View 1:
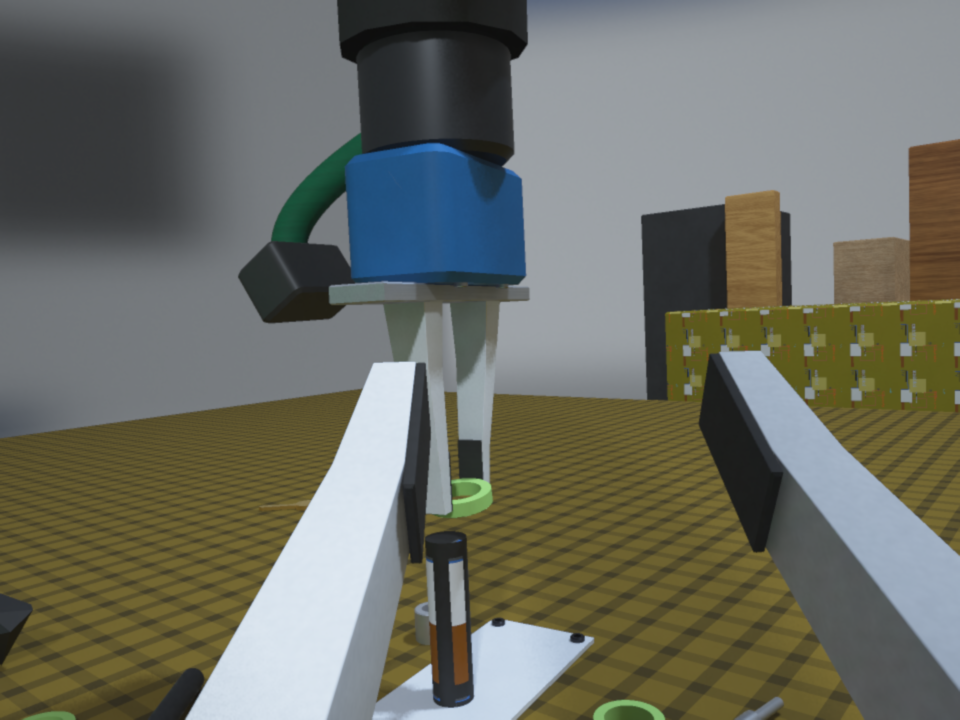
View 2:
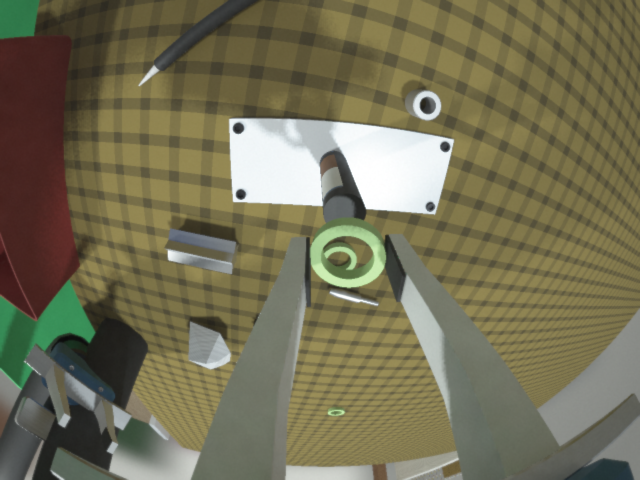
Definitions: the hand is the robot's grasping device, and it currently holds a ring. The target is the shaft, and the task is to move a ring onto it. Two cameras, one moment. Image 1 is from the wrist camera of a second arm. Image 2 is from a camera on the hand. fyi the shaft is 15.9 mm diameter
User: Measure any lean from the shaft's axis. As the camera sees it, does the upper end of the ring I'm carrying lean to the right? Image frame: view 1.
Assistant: No
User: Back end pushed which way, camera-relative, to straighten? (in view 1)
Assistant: Away from the camera.
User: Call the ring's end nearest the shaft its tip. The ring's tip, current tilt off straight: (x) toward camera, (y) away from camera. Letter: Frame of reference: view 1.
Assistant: y
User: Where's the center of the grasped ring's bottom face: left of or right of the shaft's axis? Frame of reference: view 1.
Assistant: right
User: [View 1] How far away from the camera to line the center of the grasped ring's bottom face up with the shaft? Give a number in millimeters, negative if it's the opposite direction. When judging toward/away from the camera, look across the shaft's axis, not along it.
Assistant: 3
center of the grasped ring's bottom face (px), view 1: (460, 504)
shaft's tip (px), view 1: (445, 537)
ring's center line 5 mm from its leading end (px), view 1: (458, 491)
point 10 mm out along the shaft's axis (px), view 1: (444, 511)
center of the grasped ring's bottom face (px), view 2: (348, 249)
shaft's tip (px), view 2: (344, 213)
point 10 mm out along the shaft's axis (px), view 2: (348, 227)
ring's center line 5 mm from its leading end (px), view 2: (347, 258)
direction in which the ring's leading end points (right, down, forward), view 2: [0.14, -0.53, 0.84]
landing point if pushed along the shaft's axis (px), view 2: (344, 229)
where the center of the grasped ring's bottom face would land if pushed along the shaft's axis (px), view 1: (461, 538)
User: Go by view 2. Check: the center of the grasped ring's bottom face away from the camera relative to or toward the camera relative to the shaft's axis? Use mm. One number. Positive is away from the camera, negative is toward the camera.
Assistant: 7
